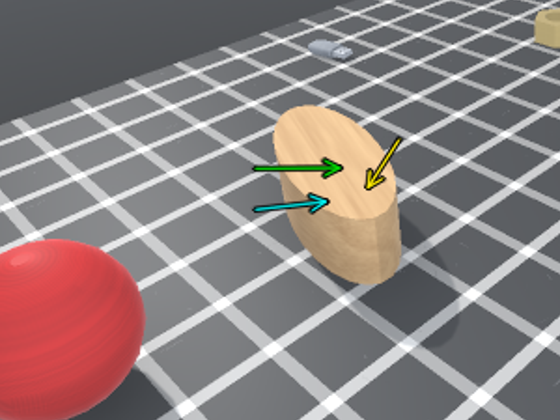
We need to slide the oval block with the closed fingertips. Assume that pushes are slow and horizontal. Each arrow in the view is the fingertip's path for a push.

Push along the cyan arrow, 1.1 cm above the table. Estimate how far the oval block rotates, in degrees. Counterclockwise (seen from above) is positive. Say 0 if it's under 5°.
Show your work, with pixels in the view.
The push goes from (255, 209) to (325, 201).
In the view, it goes mostly right.
The center of mass is at (335, 185). Projected to the push's height, it's at (337, 200).
The push's line passes through the center of mass.
Pushing right, through the center of mass, slides it with almost no turn.
Answer: 0
